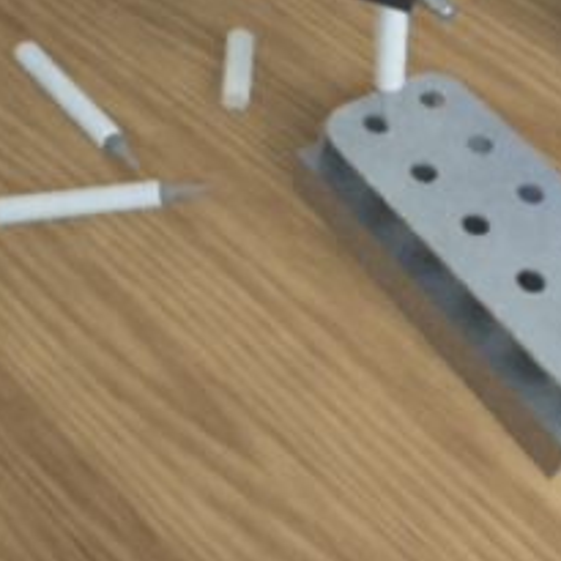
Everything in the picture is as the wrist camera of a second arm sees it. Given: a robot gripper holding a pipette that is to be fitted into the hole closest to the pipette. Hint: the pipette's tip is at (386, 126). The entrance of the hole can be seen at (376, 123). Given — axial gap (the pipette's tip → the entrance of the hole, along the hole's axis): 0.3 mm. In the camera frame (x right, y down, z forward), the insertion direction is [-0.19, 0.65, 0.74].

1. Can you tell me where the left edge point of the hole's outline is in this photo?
(362, 120)

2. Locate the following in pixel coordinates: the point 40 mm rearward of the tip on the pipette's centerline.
(390, 29)

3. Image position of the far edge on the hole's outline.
(378, 114)

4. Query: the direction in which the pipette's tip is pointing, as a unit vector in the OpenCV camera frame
[-0.05, 0.73, 0.68]

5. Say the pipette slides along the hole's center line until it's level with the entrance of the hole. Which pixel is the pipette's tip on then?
(386, 127)

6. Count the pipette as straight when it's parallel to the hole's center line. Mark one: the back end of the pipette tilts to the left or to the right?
left

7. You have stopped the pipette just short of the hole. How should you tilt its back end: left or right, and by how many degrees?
Right, 9°

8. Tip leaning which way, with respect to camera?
Toward the camera.

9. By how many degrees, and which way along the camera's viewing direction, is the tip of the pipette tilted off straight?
5° toward the camera

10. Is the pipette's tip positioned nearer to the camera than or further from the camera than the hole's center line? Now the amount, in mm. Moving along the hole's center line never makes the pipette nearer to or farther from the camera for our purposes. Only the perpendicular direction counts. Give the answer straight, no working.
Nearer, 0.6 mm
